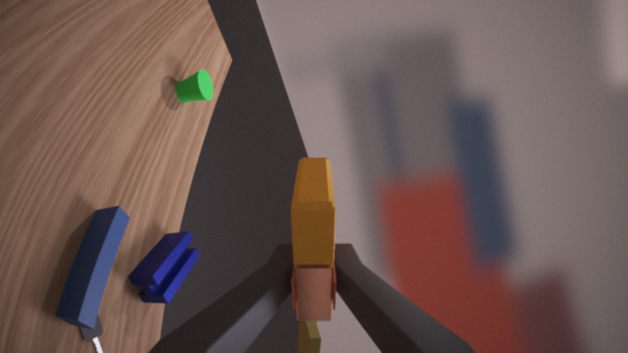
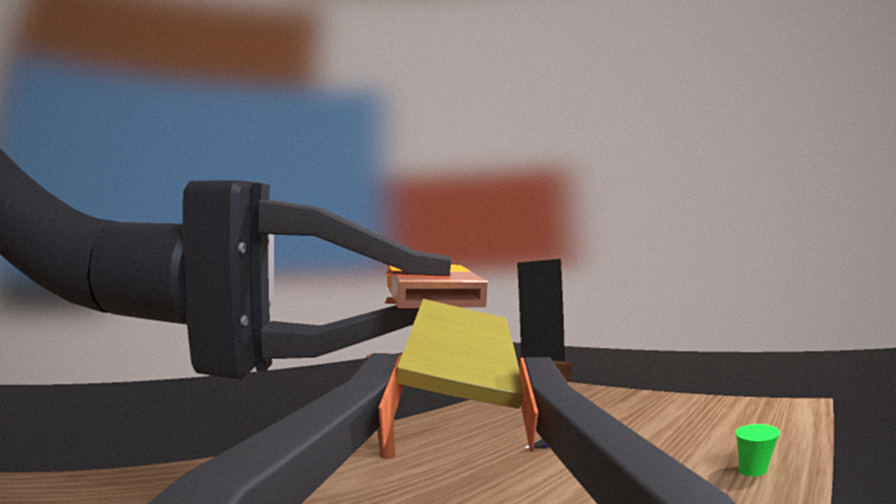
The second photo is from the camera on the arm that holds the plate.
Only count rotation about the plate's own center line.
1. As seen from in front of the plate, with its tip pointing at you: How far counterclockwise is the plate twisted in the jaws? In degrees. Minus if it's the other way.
12
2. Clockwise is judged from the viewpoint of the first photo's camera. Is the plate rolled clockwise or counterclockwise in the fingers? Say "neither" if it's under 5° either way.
Counterclockwise
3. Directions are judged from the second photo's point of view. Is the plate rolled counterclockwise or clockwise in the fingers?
Clockwise
